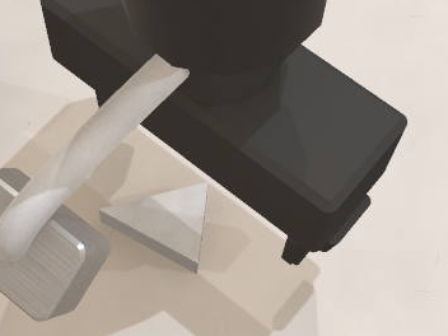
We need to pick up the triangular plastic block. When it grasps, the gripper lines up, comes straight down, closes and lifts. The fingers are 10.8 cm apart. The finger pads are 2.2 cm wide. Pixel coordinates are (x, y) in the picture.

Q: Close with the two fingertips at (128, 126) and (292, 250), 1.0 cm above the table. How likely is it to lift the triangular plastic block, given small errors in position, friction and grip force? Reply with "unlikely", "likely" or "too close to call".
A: too close to call
